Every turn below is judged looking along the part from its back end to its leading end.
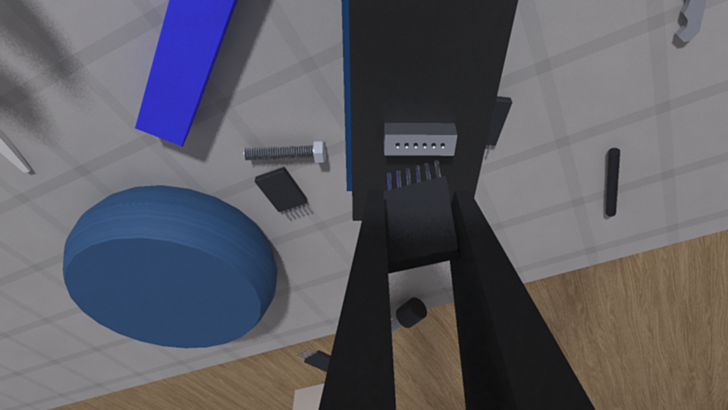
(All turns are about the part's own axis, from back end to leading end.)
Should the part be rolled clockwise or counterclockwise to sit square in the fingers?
clockwise
